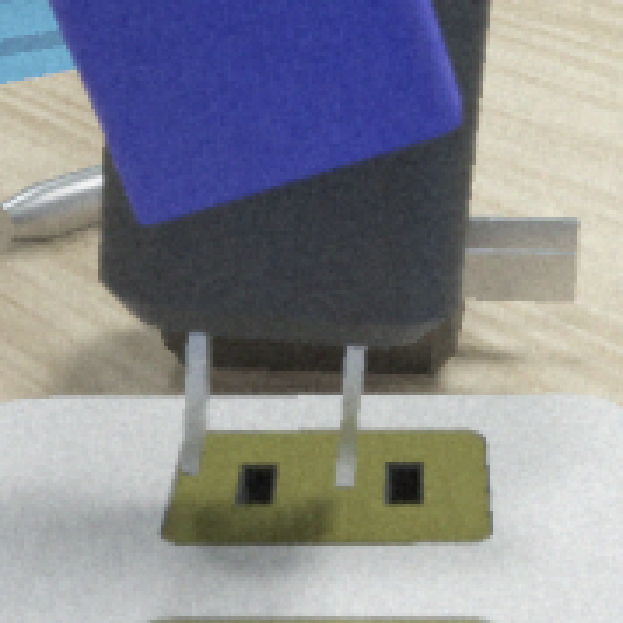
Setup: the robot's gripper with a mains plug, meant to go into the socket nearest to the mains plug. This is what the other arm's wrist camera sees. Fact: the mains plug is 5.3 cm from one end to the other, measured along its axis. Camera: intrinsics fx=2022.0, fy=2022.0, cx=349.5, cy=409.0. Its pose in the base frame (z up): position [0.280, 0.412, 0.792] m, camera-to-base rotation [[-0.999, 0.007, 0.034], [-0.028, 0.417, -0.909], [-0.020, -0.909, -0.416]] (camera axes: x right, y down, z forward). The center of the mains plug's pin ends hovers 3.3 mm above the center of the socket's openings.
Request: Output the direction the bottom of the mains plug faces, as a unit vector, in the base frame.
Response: [0.10, 0.07, -0.99]
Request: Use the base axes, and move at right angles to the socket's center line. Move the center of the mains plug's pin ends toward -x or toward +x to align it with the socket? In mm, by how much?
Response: 4.9 mm -x
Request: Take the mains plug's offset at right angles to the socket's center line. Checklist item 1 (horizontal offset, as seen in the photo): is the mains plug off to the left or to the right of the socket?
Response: Left
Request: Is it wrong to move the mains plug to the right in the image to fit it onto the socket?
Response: No
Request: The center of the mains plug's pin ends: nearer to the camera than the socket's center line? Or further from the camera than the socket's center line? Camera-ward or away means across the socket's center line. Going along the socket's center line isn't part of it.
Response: Nearer
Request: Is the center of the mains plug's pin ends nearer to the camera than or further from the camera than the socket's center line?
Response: Nearer
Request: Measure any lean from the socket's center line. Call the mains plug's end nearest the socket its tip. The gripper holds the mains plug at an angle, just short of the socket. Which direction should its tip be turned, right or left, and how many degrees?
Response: Right, 6 degrees
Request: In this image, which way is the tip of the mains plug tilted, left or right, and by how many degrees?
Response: Left, 6 degrees
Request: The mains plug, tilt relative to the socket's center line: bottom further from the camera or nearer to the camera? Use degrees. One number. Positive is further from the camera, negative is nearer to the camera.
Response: -4
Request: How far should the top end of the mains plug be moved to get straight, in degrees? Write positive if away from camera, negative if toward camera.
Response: -4°
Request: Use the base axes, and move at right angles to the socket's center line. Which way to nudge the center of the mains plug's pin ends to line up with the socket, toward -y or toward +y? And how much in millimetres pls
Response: 3.7 mm -y
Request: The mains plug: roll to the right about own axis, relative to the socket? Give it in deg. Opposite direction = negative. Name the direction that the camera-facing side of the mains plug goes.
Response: 0
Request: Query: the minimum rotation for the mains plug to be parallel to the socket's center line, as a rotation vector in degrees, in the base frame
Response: [-4, 6, 0]
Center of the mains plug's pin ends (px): [269, 469]
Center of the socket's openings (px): [330, 484]
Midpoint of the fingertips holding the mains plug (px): [312, 84]
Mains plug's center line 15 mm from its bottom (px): [281, 299]
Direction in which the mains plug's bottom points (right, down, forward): [-0.08, 0.93, 0.35]
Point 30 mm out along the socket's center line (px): [321, 148]
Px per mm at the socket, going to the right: 11.6
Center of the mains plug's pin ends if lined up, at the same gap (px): [329, 449]
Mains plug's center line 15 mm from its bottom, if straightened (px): [262, 302]
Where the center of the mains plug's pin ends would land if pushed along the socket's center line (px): [270, 504]
